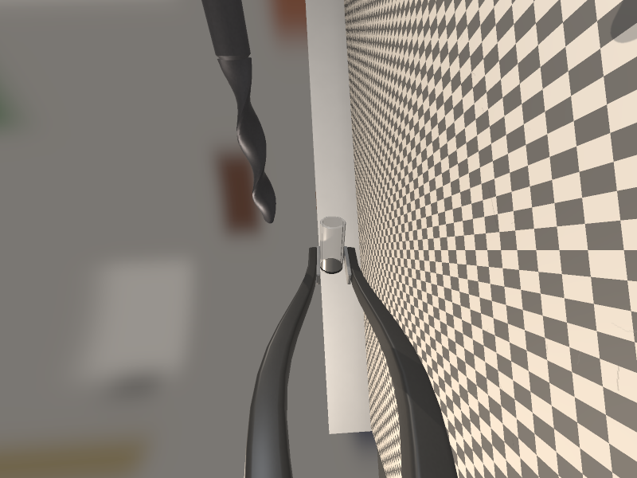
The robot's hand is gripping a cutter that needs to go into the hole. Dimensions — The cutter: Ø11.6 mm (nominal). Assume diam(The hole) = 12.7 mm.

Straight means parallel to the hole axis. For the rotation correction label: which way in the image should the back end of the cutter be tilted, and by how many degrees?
Right, 2°

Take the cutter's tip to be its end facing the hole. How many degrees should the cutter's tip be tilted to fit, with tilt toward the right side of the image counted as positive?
-2°

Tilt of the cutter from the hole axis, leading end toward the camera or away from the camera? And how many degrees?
Away, 11°

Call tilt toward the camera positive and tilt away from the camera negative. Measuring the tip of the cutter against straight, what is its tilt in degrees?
-11°

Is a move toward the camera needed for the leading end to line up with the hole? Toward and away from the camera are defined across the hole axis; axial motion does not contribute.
No
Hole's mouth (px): (332, 221)
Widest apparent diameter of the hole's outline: 21 px
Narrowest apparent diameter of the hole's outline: 10 px
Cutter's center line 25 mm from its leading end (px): (259, 176)
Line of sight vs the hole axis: 61°
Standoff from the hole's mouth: 7 mm
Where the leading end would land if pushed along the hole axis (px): (269, 227)
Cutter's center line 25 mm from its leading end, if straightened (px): (262, 172)
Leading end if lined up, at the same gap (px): (333, 211)
